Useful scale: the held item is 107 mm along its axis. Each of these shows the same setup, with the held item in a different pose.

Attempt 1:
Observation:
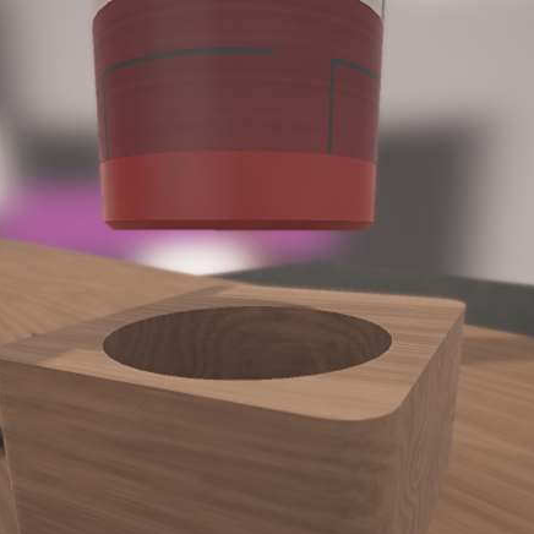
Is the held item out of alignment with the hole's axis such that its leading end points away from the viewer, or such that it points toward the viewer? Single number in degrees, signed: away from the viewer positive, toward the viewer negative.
-3

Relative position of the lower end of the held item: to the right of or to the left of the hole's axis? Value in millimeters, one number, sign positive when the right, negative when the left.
-1.5

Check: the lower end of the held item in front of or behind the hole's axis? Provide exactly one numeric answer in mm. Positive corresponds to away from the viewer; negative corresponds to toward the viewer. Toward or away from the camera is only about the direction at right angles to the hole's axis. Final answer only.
+11.9

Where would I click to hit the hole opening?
(247, 333)

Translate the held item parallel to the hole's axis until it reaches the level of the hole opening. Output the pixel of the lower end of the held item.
(241, 322)

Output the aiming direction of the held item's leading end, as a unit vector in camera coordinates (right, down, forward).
[0.00, 0.97, 0.22]

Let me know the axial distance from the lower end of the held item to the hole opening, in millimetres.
23.4 mm

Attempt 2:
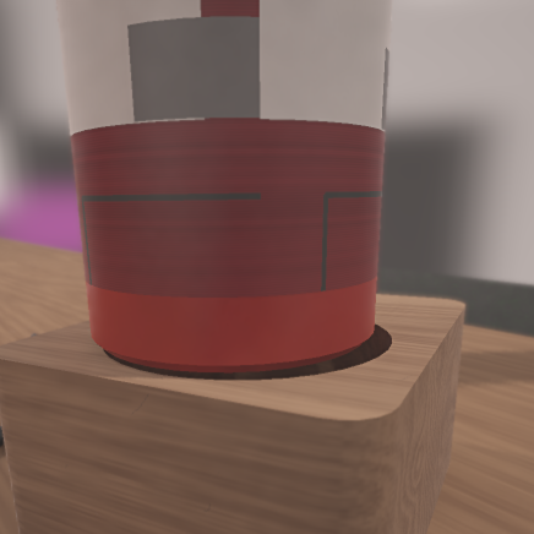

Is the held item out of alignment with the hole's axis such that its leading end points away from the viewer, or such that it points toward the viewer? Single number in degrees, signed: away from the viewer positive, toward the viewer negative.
0

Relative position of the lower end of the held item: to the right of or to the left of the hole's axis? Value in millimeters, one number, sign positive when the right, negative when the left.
-3.2

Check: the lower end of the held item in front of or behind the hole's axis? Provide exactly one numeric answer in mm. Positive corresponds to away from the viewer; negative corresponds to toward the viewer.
-0.4

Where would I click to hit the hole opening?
(247, 333)

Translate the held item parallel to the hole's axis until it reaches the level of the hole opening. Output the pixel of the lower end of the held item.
(233, 334)

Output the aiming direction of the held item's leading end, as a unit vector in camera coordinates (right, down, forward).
[0.01, 0.96, 0.29]

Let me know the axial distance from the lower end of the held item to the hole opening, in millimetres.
0.9 mm

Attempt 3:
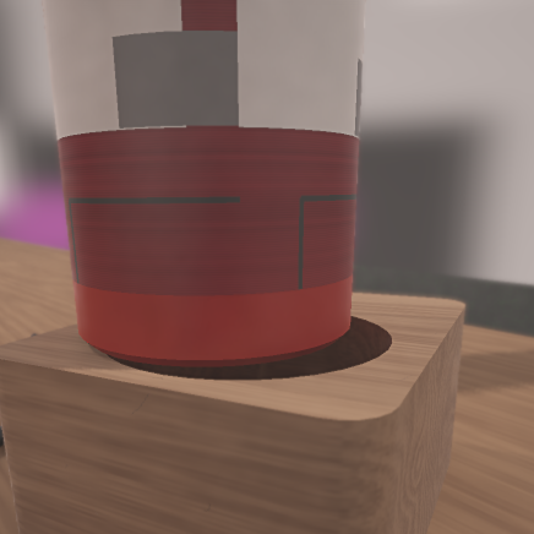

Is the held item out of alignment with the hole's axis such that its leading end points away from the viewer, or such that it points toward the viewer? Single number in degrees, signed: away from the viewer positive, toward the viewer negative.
+1

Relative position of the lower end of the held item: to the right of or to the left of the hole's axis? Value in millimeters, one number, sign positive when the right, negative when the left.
-7.4

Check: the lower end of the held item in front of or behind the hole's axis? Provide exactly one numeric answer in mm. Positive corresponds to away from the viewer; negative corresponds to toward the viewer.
+4.8

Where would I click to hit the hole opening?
(247, 333)

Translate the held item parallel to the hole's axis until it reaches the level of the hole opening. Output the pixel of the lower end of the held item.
(216, 329)

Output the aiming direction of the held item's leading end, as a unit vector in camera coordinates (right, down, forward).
[0.01, 0.96, 0.29]

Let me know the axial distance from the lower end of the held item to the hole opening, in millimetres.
0.6 mm

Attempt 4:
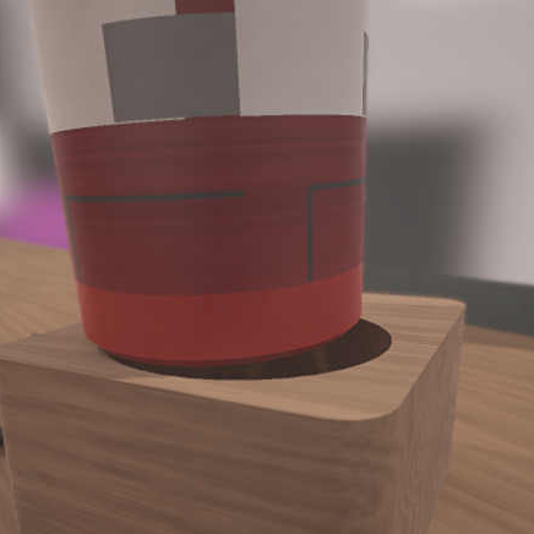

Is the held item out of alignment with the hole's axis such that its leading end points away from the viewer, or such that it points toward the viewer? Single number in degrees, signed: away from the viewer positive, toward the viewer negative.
+4

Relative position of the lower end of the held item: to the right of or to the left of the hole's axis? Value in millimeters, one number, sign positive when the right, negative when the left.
-5.5

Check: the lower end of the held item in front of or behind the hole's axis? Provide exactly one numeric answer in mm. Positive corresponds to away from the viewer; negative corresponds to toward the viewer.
+2.2

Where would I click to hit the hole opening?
(247, 333)

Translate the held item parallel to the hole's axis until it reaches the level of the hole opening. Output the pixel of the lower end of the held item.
(224, 332)

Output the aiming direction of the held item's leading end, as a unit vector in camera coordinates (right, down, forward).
[0.05, 0.94, 0.35]

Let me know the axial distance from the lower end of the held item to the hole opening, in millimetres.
3.3 mm

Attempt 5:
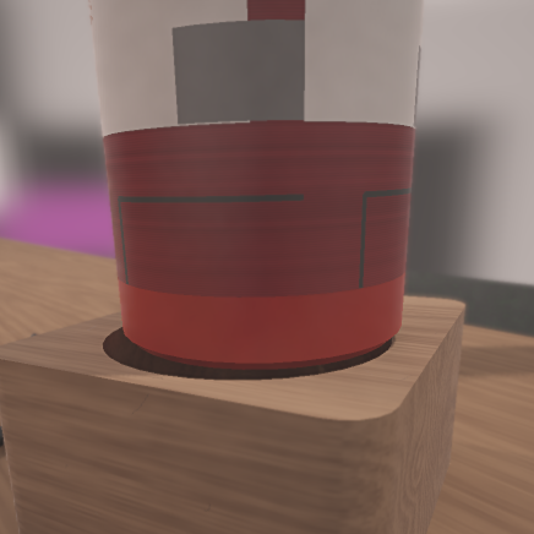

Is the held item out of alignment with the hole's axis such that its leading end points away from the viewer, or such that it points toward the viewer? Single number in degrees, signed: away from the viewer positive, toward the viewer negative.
+2

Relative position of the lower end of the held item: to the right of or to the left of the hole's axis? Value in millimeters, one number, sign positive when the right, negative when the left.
+3.4

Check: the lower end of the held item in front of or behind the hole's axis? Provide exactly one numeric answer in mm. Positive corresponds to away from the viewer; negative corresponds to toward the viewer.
+1.9

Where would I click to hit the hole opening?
(247, 333)

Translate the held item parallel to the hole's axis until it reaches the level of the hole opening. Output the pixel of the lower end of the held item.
(261, 331)

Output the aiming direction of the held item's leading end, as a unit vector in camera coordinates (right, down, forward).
[0.02, 0.95, 0.32]

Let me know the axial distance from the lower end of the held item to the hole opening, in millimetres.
1.6 mm
